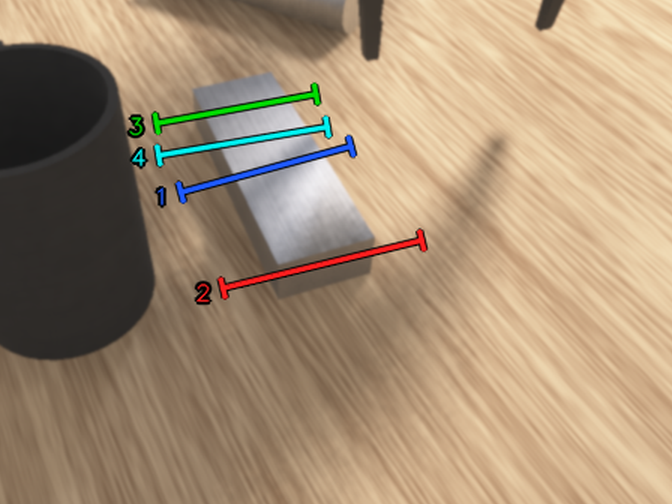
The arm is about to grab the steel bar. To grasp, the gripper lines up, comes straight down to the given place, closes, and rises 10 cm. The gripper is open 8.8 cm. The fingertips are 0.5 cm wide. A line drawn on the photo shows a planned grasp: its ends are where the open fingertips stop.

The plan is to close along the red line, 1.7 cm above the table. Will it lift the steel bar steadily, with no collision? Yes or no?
No
